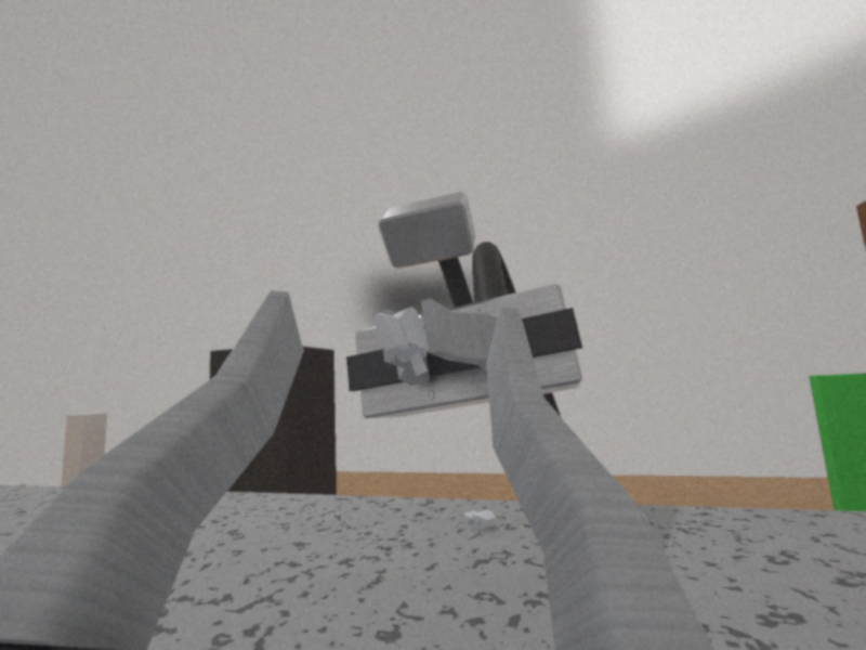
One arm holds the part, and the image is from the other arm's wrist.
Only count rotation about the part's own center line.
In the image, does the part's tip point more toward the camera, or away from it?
Toward
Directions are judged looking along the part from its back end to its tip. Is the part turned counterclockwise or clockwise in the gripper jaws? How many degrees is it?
Clockwise, 12.9 degrees
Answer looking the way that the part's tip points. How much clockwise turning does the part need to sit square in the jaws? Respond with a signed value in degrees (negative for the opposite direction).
-12.9
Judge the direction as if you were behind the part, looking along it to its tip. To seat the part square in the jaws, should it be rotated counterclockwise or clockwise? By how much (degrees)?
Counterclockwise, 12.9 degrees
